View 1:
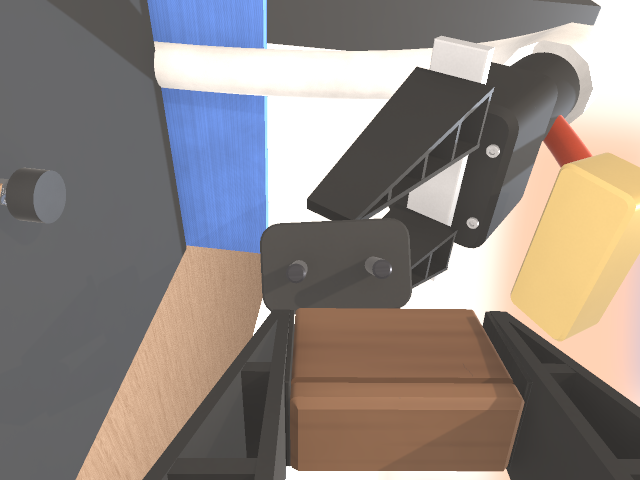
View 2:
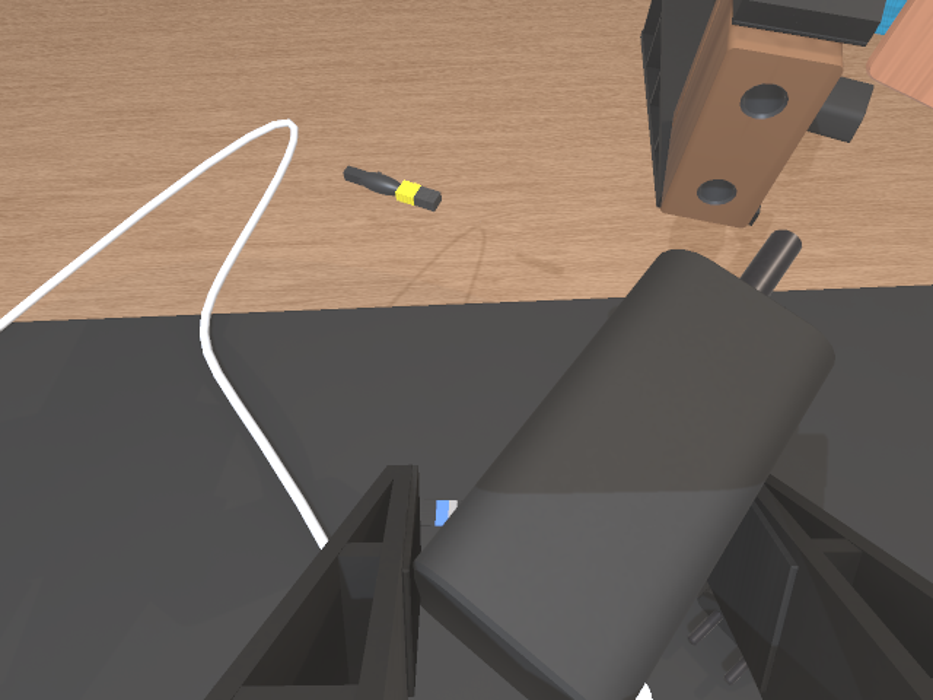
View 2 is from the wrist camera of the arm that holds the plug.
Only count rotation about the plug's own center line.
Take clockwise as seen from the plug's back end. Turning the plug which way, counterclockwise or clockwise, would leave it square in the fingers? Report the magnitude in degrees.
4° counterclockwise

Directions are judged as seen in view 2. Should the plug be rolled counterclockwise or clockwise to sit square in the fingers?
counterclockwise

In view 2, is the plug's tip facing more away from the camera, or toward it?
away

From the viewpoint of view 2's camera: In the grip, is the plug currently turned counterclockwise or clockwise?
clockwise

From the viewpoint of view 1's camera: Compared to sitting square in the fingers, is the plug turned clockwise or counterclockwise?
counterclockwise
